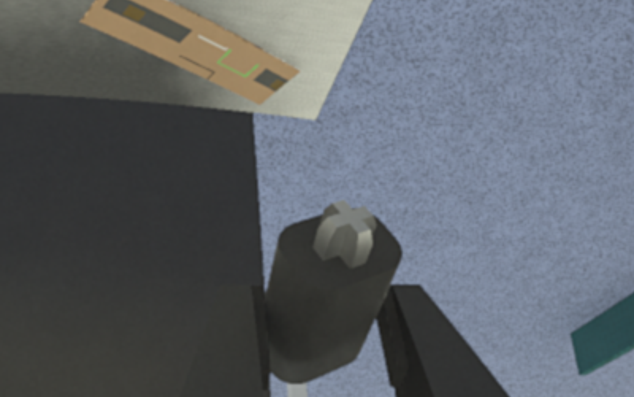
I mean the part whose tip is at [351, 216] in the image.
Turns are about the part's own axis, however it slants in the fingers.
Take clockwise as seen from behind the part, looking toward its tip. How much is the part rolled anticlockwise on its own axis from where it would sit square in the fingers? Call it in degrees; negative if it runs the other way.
-26
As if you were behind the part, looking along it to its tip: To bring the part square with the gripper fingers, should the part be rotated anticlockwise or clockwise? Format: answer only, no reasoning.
anticlockwise
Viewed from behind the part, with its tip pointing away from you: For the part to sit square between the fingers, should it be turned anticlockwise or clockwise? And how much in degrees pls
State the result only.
anticlockwise, 26°
